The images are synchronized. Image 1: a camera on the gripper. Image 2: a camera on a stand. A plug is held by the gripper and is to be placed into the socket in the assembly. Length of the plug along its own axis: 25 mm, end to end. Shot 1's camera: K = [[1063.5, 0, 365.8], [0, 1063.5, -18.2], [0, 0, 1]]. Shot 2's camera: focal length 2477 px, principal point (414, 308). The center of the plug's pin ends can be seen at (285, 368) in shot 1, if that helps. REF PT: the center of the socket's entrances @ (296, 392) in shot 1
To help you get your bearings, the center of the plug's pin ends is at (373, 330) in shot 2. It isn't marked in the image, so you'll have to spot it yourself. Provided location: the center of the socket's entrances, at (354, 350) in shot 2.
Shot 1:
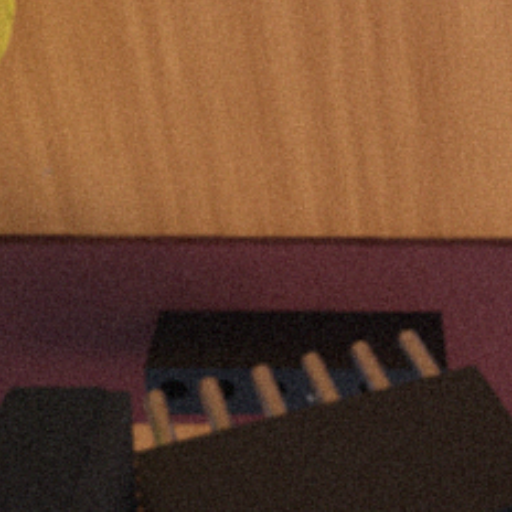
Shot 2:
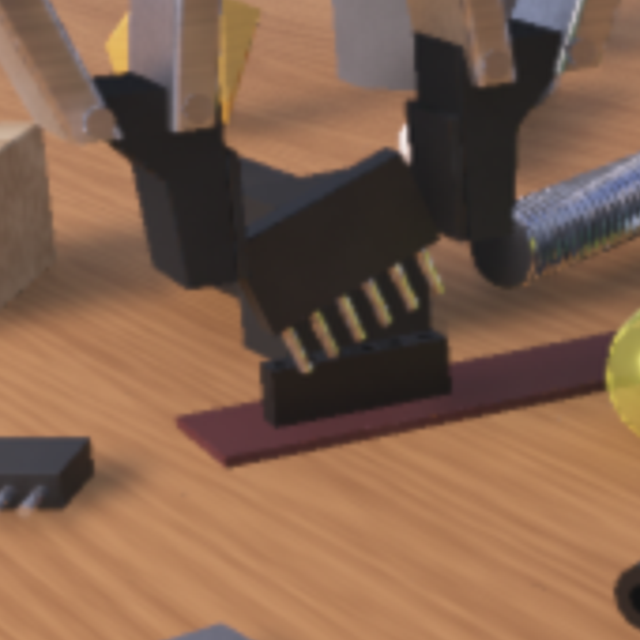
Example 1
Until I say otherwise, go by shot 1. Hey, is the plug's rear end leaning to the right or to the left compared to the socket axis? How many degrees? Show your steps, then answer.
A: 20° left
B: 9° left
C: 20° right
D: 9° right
Leading end at (285, 368)
10 mm back along its center line: (318, 440)
If it were straight, that would be at (278, 444)
The difference has a component of 39.7 px to the right
At about 11.37 px/mm, that's 39.7 / 11.37 = 3.5 mm
Its rear end leans asin(3.5 / 10) = 20° that way, so its leading end points to the left
Final answer: C
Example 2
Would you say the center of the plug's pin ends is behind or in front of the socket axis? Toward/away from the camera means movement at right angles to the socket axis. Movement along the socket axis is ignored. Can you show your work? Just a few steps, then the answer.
Shot 1: leading end at (285, 368), socket at (296, 392)
Shot 2: leading end at (373, 330), socket at (354, 350)
Let g be the gap along the axis, d the offset away from shot 1's camera, and s the offset to the right in shot 1
s ≈ -1.3 mm
In shot 1 it looks -2.1 mm out along the axis: 0.65 g + 0.76 d + 0.01 s = -2.1
In shot 2 it looks 2.9 mm out along the axis: 0.96 g + 0.28 d - 0.08 s = 2.9
Solving: g = 4.9 mm, d = -7.0 mm
Final answer: In front
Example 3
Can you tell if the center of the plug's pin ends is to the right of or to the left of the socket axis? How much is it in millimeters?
Left, 1.3 mm
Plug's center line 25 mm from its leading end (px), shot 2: (310, 196)
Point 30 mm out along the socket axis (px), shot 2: (340, 171)
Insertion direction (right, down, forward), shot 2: [0.07, 0.96, 0.27]
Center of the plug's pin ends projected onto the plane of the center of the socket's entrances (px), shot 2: (375, 359)
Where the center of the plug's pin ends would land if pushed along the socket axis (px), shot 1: (288, 335)
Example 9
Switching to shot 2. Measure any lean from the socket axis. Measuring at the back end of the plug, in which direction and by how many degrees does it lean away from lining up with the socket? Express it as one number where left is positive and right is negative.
+19°
